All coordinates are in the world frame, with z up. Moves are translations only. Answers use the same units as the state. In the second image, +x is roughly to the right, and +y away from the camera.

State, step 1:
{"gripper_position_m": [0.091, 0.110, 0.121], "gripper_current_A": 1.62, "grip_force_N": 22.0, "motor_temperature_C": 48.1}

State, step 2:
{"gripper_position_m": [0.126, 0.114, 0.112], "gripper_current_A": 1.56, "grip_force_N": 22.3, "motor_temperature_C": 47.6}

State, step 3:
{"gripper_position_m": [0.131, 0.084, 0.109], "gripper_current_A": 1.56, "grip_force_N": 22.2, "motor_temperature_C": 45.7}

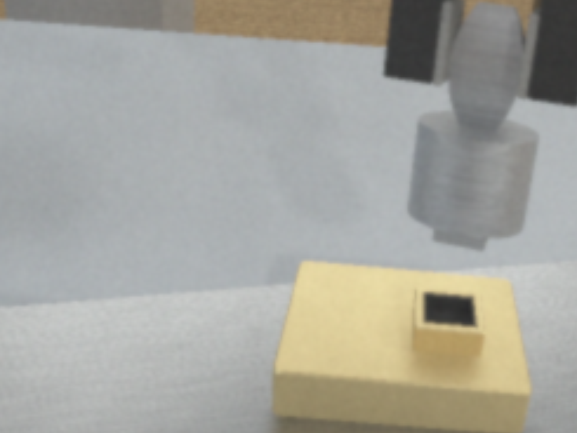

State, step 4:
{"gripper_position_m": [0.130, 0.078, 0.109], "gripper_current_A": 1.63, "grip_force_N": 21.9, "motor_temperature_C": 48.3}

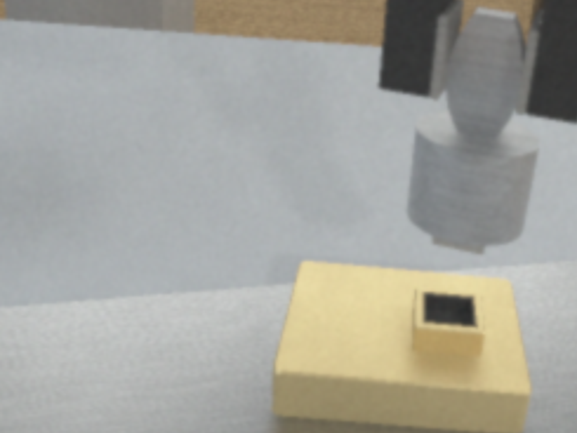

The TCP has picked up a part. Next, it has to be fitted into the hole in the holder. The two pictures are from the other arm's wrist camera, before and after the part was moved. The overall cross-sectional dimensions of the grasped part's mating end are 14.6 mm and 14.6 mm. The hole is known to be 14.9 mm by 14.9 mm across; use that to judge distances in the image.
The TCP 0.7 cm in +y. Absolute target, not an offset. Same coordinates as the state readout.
[0.130, 0.085, 0.109]
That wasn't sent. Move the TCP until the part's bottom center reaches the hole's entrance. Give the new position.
[0.130, 0.085, 0.079]
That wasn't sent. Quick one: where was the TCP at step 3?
[0.131, 0.084, 0.109]
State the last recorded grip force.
21.9 N
